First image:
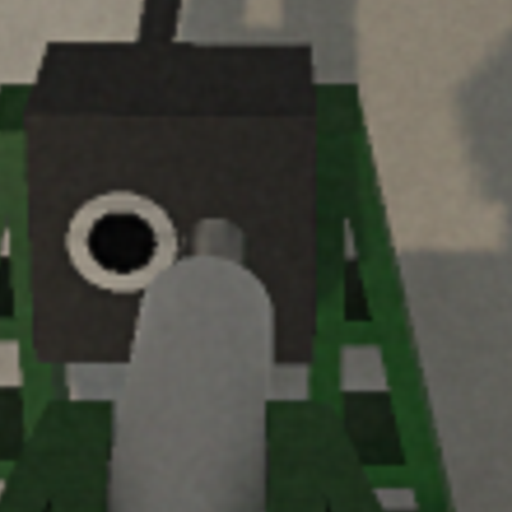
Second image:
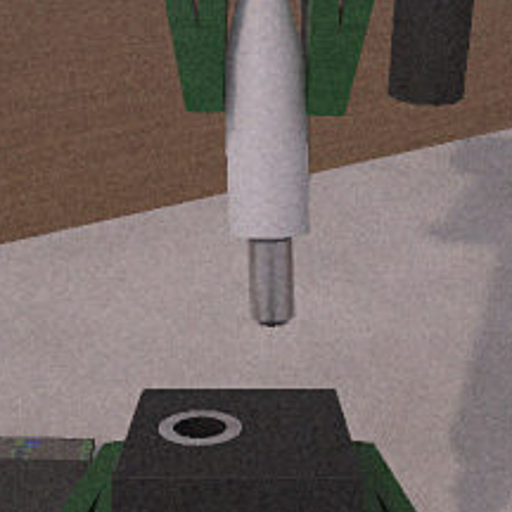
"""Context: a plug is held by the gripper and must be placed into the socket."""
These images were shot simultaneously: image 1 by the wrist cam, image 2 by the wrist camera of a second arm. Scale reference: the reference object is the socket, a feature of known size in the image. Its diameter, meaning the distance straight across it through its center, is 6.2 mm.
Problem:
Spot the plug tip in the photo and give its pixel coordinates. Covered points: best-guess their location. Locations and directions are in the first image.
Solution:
[215, 244]
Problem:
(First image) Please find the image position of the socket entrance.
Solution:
[122, 242]
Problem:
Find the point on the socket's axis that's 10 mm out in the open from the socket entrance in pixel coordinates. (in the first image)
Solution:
[111, 303]
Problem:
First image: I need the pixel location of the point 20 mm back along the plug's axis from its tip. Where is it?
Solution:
[198, 385]
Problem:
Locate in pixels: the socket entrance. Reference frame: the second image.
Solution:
[200, 427]
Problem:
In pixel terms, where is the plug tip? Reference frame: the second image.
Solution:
[272, 322]
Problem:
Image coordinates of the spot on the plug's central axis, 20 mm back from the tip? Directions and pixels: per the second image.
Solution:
[267, 158]
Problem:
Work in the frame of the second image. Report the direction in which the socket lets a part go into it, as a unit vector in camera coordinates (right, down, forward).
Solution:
[0.00, 1.00, 0.06]
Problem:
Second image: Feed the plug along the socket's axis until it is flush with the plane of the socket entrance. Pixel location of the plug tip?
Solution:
[272, 408]
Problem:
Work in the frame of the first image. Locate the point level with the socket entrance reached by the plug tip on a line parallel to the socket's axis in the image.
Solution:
[218, 183]
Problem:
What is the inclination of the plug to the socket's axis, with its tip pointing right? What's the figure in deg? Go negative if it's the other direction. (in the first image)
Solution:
2
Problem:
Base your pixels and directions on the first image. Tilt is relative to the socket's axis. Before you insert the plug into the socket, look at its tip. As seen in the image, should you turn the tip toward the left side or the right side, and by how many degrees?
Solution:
The left side, 2 degrees
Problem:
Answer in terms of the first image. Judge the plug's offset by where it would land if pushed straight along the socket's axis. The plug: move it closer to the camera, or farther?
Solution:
Farther
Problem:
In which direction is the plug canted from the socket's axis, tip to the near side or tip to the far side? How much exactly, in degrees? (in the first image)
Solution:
1° to the far side
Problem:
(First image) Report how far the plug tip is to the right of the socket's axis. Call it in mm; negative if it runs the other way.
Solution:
7.8
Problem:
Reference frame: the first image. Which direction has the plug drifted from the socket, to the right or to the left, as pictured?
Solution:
It has drifted to the right.
